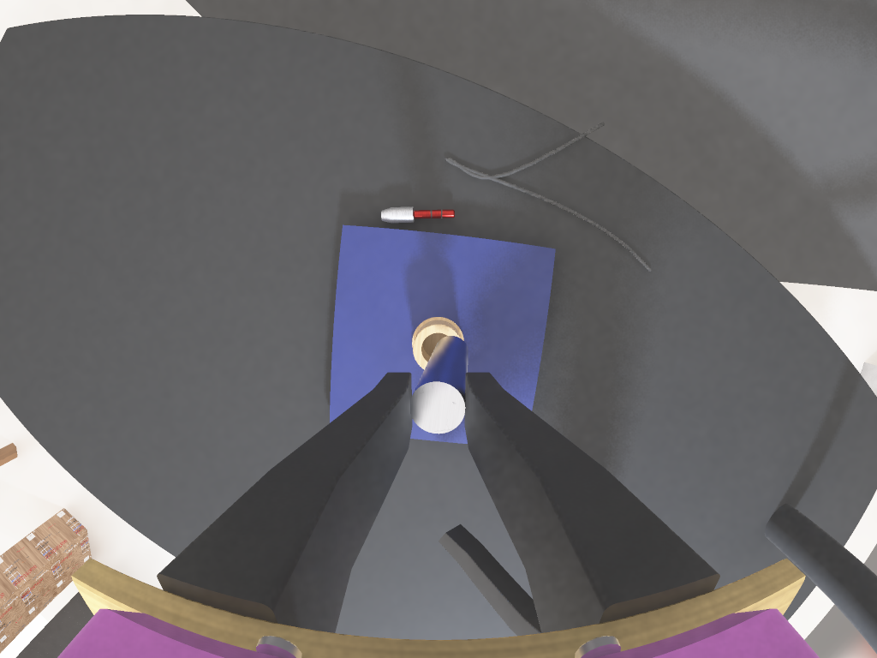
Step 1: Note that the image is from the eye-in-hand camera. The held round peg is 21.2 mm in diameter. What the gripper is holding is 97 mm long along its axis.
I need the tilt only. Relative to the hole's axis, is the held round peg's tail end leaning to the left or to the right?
left
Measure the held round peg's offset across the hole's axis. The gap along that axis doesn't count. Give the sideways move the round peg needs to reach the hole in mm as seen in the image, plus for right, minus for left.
-8.4 mm
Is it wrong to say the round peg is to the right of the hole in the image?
No
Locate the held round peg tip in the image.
(451, 352)
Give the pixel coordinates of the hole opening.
(438, 349)
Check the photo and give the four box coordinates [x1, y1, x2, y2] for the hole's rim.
[421, 332, 454, 365]
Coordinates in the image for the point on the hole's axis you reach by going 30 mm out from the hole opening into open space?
(437, 359)
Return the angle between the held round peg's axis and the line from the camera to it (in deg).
13
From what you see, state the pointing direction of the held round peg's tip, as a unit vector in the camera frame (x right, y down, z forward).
[0.09, -0.16, 0.98]
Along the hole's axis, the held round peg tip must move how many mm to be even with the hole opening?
Unclear from nearly end-on: probably 5 to 31 mm. A look from the side would help.
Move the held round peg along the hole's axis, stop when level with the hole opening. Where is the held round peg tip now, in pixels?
(450, 348)
